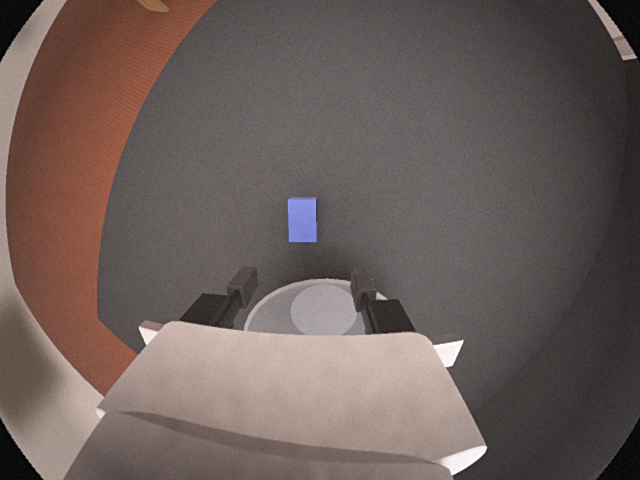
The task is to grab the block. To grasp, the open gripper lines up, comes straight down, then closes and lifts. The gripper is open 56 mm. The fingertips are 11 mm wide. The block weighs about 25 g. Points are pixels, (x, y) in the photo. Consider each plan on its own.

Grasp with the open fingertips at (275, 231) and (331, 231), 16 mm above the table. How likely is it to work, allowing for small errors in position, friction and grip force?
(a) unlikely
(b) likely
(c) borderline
b

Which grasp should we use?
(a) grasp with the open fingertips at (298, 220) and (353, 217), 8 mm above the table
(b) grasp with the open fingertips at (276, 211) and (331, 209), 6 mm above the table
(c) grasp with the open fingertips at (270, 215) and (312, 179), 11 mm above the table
(b)

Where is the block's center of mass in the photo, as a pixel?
(303, 218)
